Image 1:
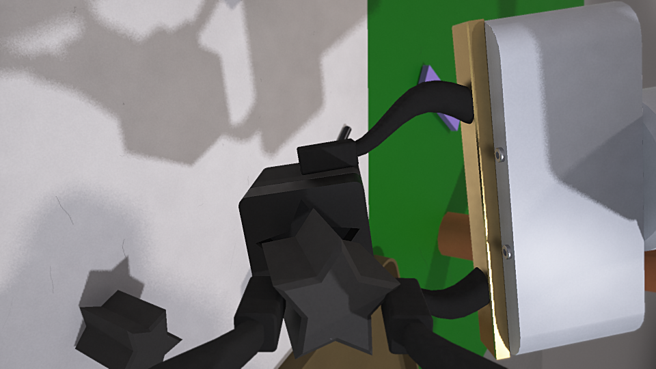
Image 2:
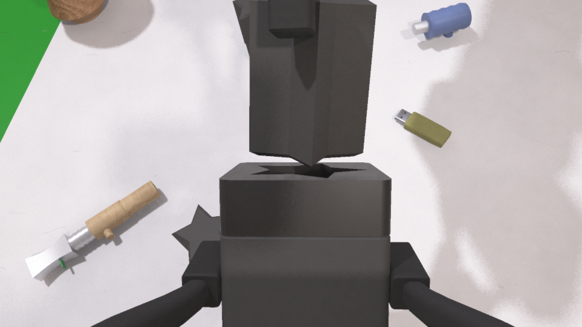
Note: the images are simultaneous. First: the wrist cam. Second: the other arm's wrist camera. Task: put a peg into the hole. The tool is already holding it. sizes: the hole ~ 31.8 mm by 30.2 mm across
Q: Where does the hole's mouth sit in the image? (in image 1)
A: (310, 252)
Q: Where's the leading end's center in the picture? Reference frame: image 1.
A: (310, 257)
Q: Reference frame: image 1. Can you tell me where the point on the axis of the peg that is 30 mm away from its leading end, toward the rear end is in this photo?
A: (331, 294)
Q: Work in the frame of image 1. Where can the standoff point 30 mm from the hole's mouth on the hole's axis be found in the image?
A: (303, 296)
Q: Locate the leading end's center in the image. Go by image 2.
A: (304, 151)
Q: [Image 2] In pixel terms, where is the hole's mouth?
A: (304, 169)
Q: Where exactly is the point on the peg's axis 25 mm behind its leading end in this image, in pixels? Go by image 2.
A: (309, 53)
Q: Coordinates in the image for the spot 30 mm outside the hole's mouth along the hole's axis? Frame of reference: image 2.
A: (304, 53)
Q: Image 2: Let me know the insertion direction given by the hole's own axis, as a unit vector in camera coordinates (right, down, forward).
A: [0.00, 0.99, 0.11]
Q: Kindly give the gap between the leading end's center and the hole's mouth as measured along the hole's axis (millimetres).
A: 4.9 mm
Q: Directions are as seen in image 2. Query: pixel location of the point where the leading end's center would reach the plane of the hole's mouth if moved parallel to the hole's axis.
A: (304, 169)
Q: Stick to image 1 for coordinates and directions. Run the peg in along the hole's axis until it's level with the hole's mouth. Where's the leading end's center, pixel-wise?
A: (311, 251)
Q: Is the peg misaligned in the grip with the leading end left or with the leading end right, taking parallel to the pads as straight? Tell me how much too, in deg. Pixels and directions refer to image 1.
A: left, 12.4°
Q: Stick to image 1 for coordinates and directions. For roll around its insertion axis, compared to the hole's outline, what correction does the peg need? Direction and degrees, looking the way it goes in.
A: Counterclockwise 12.3°
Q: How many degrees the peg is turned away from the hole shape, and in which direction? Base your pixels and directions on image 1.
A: 12.3° clockwise
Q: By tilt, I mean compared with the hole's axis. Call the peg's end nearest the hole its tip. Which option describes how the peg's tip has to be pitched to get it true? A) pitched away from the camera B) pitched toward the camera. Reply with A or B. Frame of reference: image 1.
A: B
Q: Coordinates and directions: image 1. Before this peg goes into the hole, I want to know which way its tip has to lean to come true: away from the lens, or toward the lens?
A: Toward the lens
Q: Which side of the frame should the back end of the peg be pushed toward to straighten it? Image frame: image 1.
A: Left
